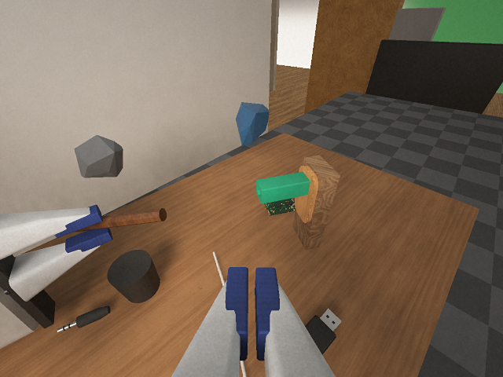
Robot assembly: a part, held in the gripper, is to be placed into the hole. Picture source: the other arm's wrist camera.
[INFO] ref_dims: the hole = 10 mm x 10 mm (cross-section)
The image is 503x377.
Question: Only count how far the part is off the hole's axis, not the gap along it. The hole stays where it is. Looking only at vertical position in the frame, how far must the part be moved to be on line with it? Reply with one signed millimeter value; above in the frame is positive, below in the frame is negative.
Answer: +3 mm
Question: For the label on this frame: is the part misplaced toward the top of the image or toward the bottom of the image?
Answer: Bottom
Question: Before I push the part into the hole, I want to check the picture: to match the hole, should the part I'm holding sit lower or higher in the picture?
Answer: higher
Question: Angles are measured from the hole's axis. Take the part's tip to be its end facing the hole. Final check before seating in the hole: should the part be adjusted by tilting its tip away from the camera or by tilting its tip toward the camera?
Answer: It should be adjusted by tilting its tip 19° away from the camera.
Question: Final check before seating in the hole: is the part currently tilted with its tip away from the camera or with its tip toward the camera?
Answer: It is tilted with its tip 19° toward the camera.
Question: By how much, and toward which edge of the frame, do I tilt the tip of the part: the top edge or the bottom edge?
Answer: 3° toward the top edge
